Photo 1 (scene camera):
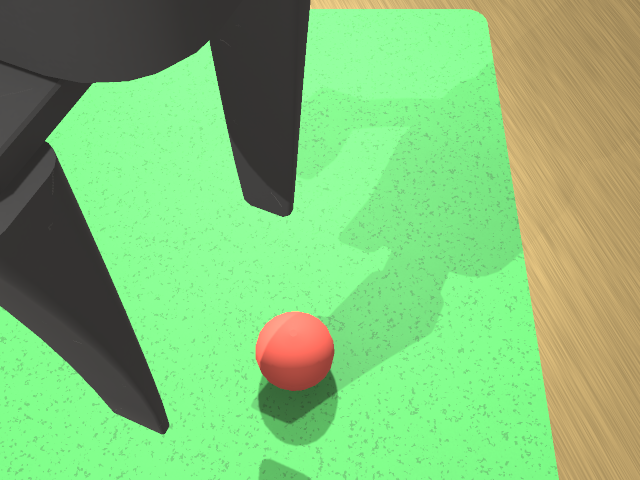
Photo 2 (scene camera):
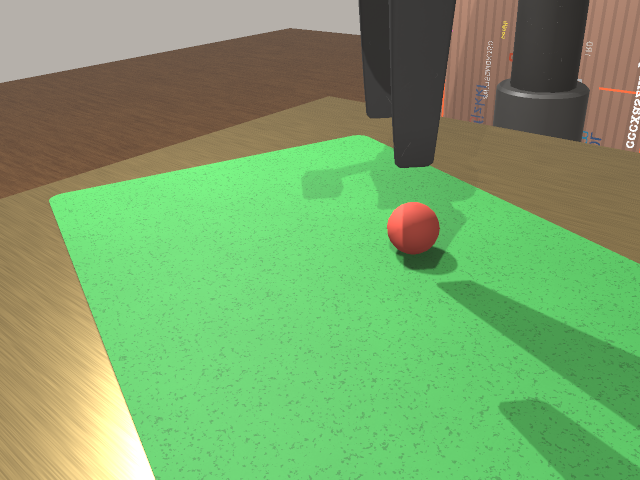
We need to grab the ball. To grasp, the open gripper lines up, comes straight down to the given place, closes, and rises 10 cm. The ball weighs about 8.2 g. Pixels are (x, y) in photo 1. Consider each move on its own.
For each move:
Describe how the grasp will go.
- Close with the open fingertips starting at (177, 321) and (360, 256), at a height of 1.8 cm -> The fingers miss it, and close on air.
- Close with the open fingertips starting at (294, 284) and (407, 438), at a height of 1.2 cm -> A finger catches its edge, and pushes it aside.
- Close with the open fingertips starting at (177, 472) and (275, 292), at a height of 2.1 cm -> A finger catches its edge, and pushes it aside.
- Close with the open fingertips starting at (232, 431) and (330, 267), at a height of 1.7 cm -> It's held firmly, and lifts cleanly.
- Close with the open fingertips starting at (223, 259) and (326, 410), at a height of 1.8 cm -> It's held firmly, and lifts cleanly.
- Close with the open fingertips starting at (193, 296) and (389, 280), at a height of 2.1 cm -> The fingers miss it, and close on air.
